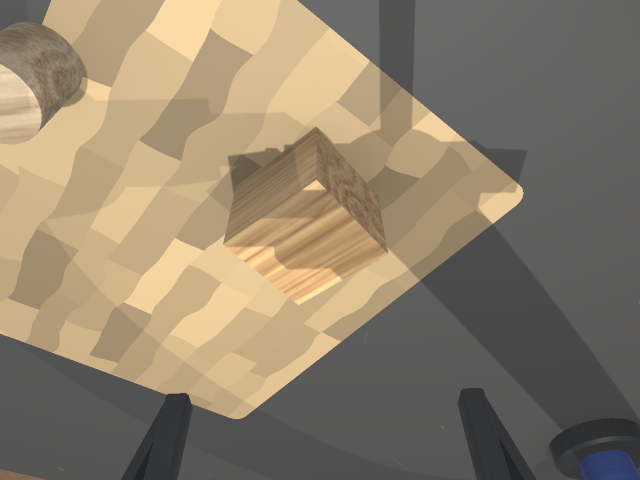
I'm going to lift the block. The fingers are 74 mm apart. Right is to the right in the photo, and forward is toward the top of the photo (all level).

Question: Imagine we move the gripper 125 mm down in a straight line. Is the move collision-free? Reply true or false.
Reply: true
